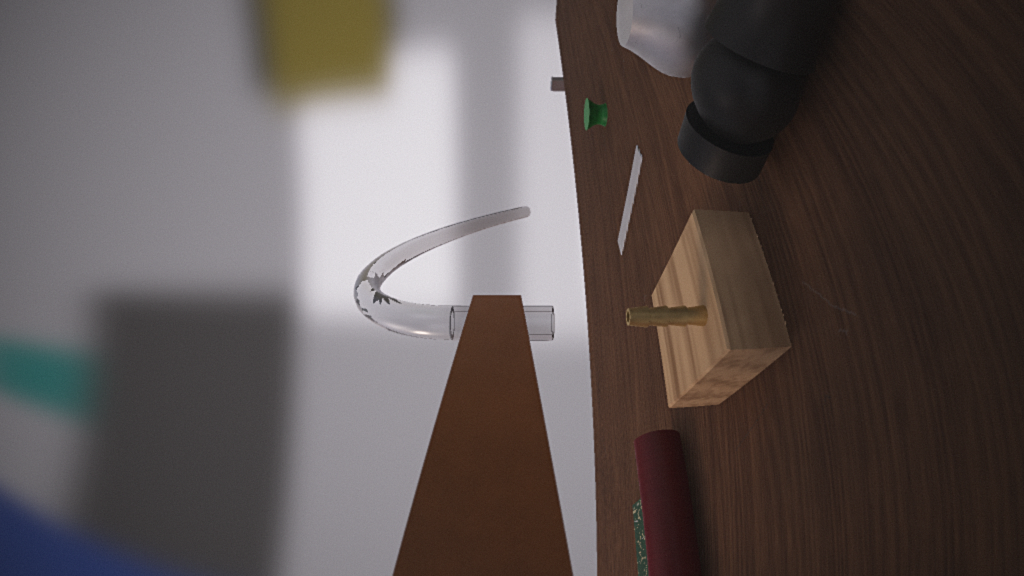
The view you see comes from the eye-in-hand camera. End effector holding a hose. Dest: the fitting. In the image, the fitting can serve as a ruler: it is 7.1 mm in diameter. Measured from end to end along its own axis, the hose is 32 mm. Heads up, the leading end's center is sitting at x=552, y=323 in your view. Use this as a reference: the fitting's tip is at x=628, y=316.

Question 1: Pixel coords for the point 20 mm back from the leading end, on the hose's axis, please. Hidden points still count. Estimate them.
x=490, y=323
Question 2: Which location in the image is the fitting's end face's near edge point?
x=630, y=316
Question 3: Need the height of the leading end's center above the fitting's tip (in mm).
24.0 mm
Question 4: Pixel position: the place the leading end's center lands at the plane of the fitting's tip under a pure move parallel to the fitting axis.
x=626, y=322
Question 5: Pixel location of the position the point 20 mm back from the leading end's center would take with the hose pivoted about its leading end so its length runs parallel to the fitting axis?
x=490, y=323
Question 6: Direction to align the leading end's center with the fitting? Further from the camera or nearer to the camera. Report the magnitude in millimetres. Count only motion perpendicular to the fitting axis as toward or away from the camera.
Nearer, 2.7 mm
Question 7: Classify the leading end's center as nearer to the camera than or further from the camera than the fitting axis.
Further
